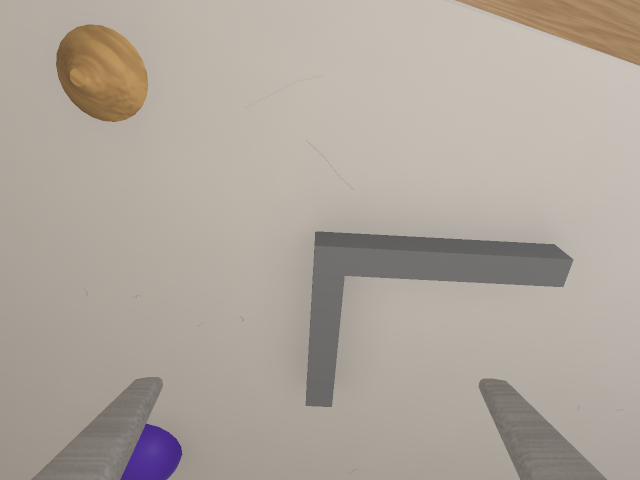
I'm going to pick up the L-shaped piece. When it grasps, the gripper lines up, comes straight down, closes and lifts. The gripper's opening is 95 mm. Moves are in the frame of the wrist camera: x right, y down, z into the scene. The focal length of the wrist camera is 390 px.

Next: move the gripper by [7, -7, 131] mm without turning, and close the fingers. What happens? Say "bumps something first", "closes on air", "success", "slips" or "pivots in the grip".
success
